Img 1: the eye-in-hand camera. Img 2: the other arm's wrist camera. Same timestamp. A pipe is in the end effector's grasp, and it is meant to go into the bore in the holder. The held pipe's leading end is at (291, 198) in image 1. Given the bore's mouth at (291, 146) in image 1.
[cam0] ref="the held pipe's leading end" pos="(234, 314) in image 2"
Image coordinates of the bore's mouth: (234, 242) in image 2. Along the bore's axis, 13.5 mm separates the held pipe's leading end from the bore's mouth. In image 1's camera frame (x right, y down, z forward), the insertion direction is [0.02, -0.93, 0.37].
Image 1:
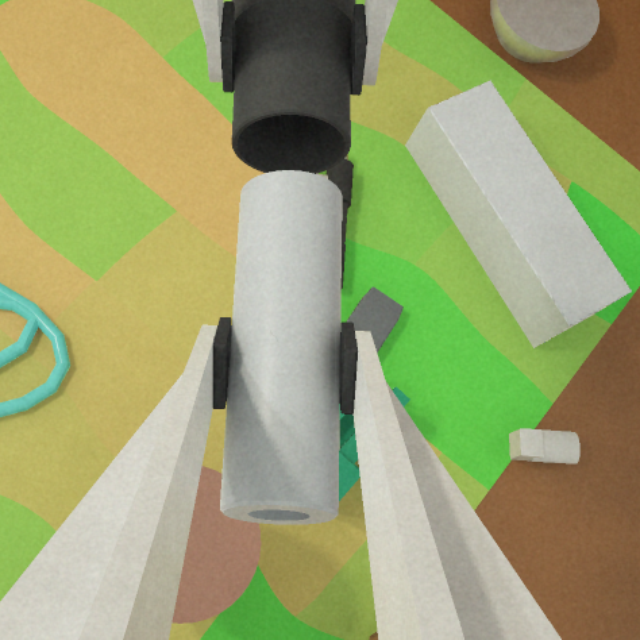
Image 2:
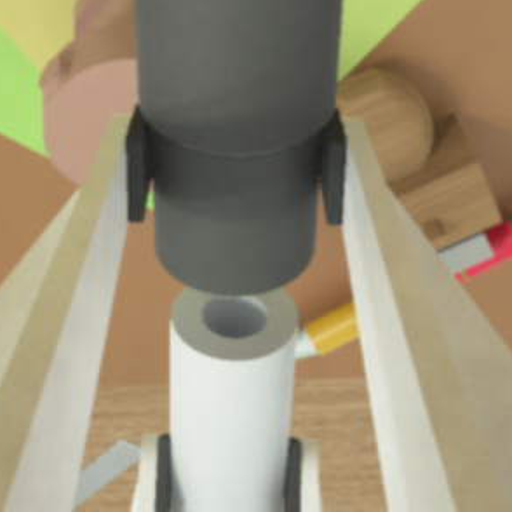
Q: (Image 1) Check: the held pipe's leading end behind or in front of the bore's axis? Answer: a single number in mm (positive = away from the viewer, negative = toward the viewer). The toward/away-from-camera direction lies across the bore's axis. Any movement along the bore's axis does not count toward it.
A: -2.0
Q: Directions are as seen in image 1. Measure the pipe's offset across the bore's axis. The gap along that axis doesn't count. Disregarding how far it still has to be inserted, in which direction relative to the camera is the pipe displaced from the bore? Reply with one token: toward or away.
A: toward
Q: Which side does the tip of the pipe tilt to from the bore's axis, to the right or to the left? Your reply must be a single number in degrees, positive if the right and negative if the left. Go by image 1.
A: 1
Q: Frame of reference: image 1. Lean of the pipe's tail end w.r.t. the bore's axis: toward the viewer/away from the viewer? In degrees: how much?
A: Toward, 1°
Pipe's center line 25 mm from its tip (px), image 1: (286, 312)
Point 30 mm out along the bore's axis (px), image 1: (288, 277)
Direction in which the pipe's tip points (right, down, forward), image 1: [0.04, -0.92, 0.39]
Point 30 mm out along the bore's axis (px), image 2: (232, 377)
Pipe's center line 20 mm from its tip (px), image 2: (231, 402)
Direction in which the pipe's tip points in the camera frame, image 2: [0.04, -0.85, -0.53]
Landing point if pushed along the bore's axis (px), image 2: (235, 250)
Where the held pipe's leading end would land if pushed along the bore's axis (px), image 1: (292, 141)
